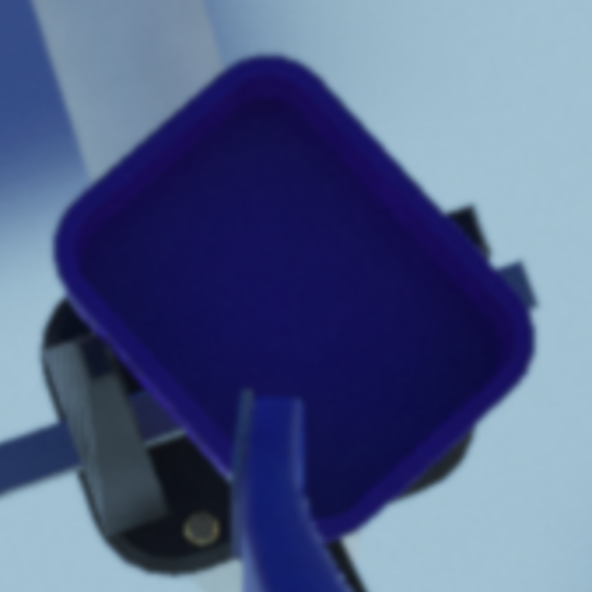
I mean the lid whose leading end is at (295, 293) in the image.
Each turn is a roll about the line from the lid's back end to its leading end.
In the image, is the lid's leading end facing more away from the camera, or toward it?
toward
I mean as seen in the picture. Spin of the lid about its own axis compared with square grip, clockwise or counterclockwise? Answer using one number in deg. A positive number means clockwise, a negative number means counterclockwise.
-22
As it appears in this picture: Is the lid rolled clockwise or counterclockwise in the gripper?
counterclockwise
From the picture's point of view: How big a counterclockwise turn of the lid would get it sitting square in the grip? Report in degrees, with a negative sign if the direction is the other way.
-22
